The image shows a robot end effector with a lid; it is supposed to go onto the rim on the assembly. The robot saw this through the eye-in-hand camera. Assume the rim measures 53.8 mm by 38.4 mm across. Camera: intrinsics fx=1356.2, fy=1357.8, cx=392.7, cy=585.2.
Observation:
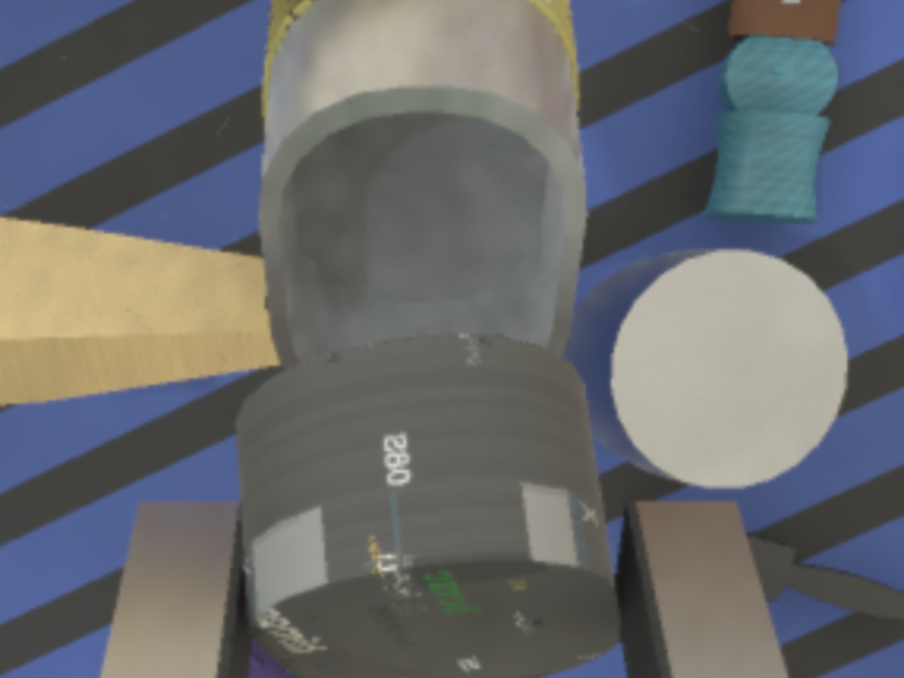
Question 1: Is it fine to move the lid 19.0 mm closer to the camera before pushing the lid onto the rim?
Not yet. Tilt the lid's rear end 5 deg left and 17 deg closer to the camera, pivoting on its leading end. Turn it 12 deg clockwise, as seen from its rear end. Then make that move, and push it straight on.
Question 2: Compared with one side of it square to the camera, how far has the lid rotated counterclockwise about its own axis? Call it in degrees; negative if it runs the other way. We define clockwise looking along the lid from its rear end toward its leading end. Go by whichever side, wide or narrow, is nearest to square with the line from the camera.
8
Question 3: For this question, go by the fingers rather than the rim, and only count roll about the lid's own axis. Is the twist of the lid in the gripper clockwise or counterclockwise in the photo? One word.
counterclockwise
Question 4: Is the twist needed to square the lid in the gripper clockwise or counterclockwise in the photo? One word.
clockwise
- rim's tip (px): [421, 278]
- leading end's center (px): [423, 442]
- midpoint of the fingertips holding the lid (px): [436, 547]
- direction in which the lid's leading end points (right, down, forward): [-0.09, -0.95, 0.31]
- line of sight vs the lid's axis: 66 deg
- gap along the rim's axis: 10.1 mm
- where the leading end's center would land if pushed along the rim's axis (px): [422, 386]
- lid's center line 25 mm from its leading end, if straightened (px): [426, 601]
